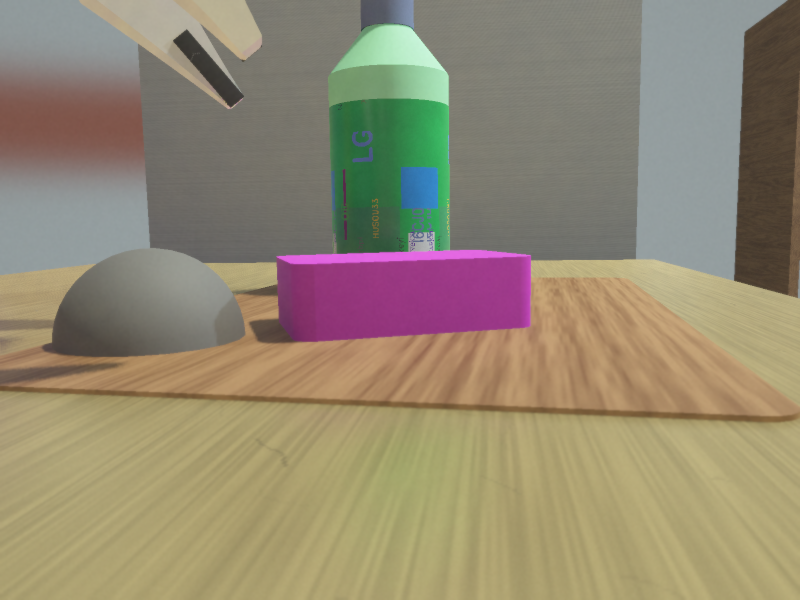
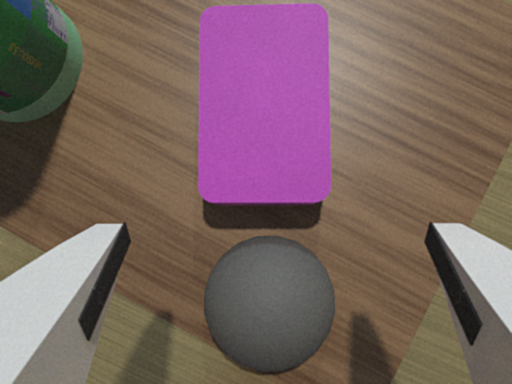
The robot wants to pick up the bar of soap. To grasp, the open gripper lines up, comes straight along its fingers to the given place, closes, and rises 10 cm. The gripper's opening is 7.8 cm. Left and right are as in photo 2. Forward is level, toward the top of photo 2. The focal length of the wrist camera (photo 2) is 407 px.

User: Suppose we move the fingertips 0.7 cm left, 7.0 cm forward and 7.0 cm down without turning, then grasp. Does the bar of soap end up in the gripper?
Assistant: Yes.

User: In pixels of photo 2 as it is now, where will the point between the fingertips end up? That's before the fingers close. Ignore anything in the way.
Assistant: (258, 71)

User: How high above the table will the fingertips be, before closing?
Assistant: 1.4 cm

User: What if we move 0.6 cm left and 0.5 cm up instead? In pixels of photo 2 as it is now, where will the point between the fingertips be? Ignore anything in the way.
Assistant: (249, 232)

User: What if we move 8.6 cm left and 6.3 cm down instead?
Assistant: (74, 229)

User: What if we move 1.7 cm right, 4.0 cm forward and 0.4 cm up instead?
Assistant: (340, 74)

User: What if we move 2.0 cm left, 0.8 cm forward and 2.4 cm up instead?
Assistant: (177, 197)

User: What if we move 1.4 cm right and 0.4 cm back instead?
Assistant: (327, 248)

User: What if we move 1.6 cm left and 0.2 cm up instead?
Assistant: (212, 231)

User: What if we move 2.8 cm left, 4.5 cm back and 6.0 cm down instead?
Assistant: (205, 340)
